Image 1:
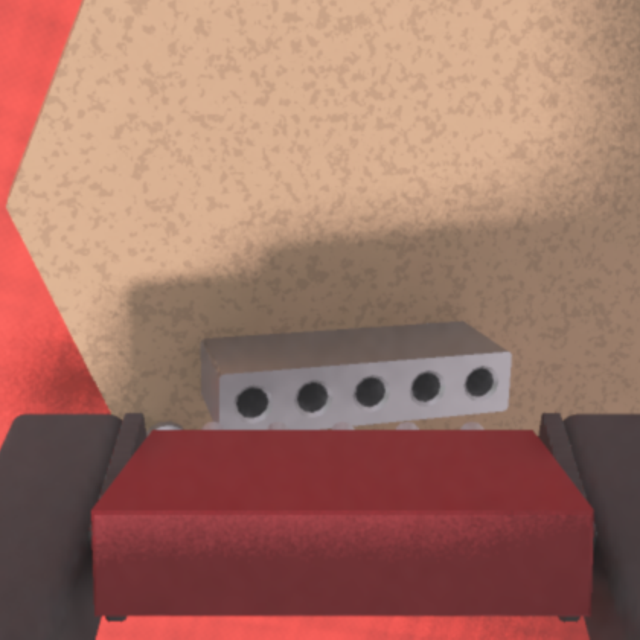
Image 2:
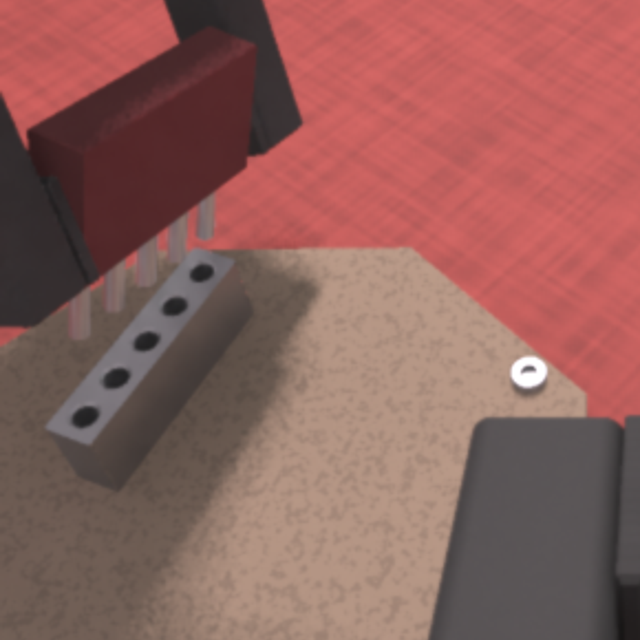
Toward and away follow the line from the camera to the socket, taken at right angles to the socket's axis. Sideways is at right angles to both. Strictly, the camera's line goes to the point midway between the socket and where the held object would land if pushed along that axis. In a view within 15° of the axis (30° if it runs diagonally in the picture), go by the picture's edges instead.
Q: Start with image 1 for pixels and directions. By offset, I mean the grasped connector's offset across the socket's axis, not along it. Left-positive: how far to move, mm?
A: -6 mm
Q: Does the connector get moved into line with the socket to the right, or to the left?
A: right
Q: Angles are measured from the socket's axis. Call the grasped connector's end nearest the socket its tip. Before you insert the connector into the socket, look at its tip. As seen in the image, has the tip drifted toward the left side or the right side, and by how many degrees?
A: The right side, 17.2 degrees
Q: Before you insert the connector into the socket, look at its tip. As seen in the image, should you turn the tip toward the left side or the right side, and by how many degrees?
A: The left side, 17.2 degrees
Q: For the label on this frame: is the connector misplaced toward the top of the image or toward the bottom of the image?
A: Bottom
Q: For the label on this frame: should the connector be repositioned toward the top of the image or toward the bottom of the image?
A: Top
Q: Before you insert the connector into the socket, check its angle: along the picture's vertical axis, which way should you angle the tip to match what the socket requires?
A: Up
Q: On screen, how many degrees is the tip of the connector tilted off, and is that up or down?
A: 8.5°, down
